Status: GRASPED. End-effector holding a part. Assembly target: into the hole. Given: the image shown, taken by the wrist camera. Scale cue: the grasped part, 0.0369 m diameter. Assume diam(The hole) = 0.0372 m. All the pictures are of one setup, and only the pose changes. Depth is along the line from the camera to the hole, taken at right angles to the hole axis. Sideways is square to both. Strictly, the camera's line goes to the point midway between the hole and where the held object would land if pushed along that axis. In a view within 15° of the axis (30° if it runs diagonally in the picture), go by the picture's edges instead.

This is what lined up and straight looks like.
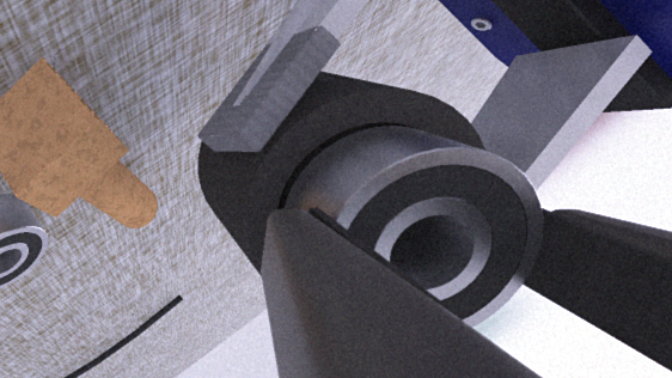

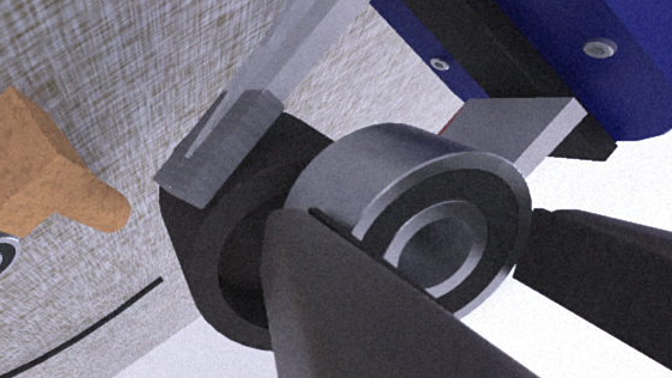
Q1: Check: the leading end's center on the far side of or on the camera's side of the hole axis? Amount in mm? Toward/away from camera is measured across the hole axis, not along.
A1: 4 mm to the camera's side
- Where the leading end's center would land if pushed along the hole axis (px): (353, 202)

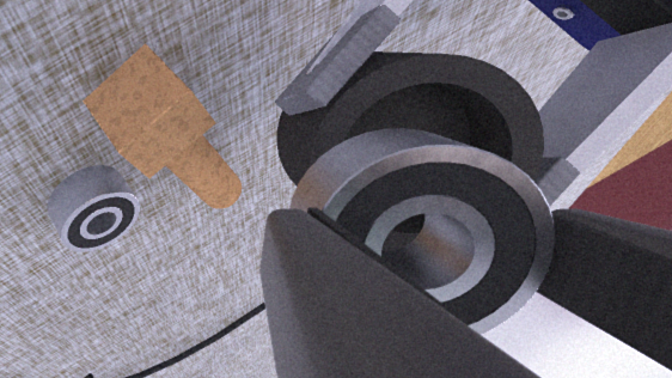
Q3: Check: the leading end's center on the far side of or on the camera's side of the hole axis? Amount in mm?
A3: 11 mm to the camera's side
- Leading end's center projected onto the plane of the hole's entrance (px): (342, 184)

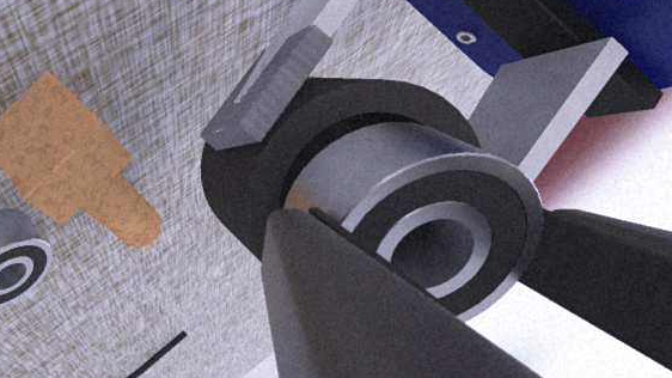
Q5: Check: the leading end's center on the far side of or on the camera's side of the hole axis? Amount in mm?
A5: 2 mm to the camera's side
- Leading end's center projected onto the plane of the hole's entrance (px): (356, 202)

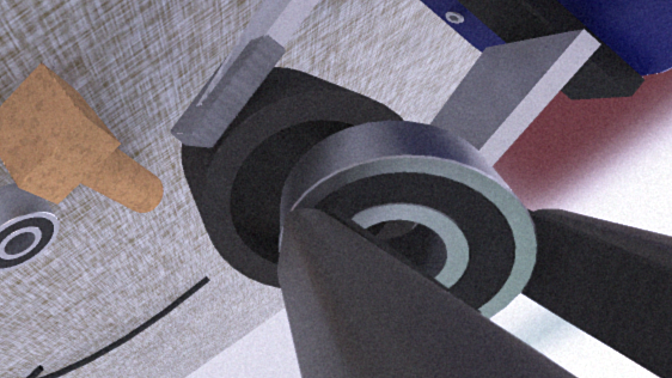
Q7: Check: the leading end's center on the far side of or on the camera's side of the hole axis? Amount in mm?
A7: 2 mm to the far side
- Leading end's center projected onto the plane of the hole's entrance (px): (346, 180)
